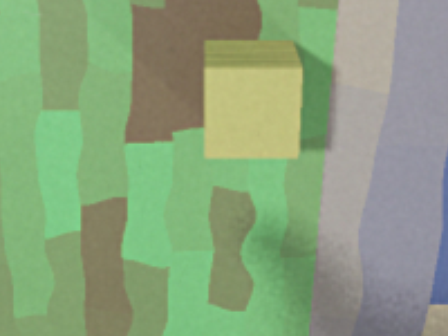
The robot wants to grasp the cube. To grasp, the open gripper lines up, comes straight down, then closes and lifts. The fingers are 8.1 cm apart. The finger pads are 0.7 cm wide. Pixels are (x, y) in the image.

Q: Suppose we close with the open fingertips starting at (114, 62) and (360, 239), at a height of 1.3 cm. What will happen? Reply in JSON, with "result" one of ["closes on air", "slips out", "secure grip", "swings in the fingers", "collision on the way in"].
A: {"result": "slips out"}
